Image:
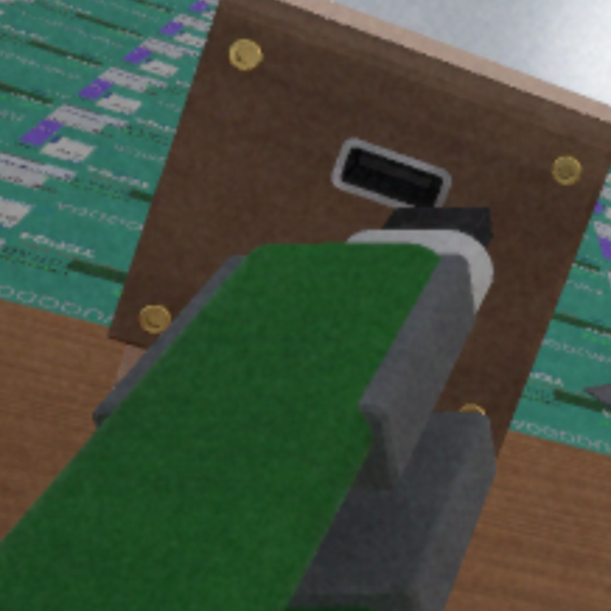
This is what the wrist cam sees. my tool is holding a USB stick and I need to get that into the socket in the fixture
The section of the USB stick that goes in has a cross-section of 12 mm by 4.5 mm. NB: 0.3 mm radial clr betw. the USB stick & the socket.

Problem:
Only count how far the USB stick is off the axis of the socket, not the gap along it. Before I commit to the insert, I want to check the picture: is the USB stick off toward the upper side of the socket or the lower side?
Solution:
It's off toward the lower side in the picture.

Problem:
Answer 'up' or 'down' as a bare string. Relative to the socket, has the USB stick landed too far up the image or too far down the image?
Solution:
down

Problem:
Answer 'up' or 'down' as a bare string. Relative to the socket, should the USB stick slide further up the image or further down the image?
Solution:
up

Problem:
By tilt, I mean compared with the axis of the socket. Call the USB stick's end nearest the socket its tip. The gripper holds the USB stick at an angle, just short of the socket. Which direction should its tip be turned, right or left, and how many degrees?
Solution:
Left, 9 degrees

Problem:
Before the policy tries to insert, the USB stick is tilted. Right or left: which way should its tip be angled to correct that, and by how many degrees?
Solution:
Left, 9 degrees

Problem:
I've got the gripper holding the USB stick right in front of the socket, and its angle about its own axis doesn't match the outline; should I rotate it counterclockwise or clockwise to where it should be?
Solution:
Rotate it 24° clockwise.

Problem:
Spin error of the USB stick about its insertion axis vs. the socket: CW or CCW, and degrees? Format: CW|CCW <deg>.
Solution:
CCW 24

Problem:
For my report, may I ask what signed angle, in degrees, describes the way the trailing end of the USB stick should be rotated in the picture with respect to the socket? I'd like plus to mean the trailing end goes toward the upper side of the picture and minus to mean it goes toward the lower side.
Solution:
+11°

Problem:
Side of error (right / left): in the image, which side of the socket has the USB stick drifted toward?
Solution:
Right

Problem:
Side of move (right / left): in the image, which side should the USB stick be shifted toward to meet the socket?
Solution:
Left
